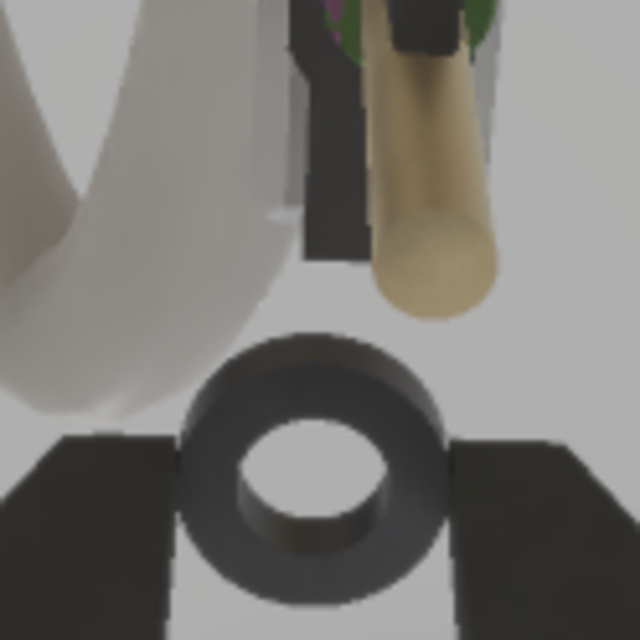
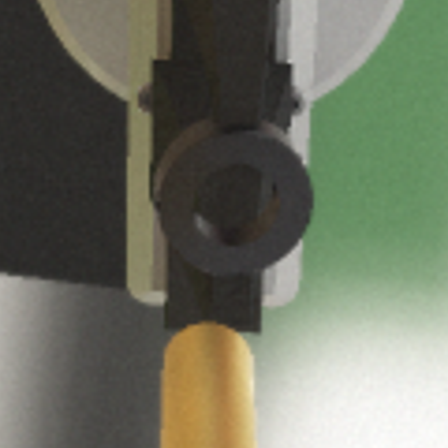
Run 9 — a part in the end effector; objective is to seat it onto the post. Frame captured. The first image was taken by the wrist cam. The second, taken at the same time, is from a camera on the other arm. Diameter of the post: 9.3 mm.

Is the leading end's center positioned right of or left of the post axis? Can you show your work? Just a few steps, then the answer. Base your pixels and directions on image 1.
Leading end at [313, 452], post at [435, 265]
Gap along the axis ≈ 21.6 mm
Pushed straight on, it lands at [313, 299]
Its miss has a component of 122.9 px left
Scale that way ≈ 13.54 px/mm
Offset = 122.9 / 13.54 = 9.1 mm
Final answer: Left

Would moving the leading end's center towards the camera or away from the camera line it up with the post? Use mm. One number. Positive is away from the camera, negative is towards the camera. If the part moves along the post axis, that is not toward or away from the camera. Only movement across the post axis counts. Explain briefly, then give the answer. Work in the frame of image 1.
Image 1: leading end at [313, 452], post at [435, 265]
Image 2: leading end at [236, 205], post at [207, 362]
Let g be the gap along the axis, d the offset away from image 1's camera, and s the offset to the right in image 1
s ≈ -9.1 mm
In image 1 it looks 11.7 mm out along the axis: 0.46 g + 0.88 d + 0.05 s = 11.7
In image 2 it looks 3.5 mm across the axis (right is positive): 0.99 d - 0.11 s = 3.5
Solving: g = 21.6 mm, d = 2.5 mm
Final answer: -2.5

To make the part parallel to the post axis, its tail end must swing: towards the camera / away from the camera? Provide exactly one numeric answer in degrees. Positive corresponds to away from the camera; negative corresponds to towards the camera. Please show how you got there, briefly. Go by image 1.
If it were straight, the part would be seen about 32° from end-on
It's seen about 26° from end-on
Its tail end leans 32 - 26 = 6° towards the camera, so its leading end points away from the camera
Final answer: +6
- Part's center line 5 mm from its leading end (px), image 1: [313, 486]
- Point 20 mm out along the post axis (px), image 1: [447, 403]
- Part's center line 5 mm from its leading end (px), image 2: [230, 188]
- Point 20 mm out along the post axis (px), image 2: [206, 282]
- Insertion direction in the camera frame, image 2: [0.00, 0.52, -0.86]
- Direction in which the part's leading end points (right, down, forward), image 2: [0.10, 0.52, -0.85]
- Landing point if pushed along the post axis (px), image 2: [240, 286]

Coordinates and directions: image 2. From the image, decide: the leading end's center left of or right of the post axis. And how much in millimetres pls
Right, 3.6 mm
